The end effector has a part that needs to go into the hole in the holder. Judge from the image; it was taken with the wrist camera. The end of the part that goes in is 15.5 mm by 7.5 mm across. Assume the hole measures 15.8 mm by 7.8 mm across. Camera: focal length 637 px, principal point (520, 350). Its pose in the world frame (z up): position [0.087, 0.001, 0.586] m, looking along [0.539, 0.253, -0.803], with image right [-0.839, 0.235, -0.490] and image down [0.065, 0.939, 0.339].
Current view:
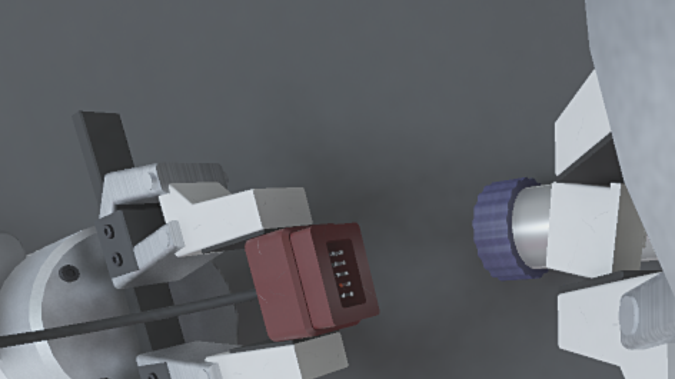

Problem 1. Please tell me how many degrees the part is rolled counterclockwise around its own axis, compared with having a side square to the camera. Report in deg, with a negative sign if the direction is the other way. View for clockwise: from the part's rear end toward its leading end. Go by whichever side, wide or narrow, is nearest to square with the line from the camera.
8
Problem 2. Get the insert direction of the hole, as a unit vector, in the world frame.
[1.00, 0.03, -0.03]
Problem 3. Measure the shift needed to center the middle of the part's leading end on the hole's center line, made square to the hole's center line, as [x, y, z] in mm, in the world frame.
[0.1, -0.5, 1.7]
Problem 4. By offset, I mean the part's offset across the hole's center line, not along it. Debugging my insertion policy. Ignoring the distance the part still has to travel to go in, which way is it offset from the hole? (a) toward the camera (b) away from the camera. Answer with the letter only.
b
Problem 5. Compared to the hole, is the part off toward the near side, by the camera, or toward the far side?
Toward the far side, 1.7 mm.
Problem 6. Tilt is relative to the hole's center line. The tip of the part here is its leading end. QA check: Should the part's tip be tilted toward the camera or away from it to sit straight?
The tip should be tilted 15° toward the camera.
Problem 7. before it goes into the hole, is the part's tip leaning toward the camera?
no
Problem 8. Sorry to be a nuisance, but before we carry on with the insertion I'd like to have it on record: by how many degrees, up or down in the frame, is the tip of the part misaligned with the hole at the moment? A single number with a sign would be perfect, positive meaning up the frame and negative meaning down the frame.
+16°
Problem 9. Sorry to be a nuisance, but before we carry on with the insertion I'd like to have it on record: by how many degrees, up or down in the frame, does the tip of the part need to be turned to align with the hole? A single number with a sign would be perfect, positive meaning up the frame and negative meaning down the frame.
-16°
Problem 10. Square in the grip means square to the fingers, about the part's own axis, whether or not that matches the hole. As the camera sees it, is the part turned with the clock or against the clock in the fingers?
against
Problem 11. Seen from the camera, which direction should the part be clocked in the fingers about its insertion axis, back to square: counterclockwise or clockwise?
clockwise
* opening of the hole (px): (346, 272)
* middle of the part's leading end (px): (561, 225)
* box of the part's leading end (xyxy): [544, 181, 578, 268]
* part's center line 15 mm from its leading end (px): (626, 235)
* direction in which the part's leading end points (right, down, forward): [-0.69, -0.25, 0.68]
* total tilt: 22°
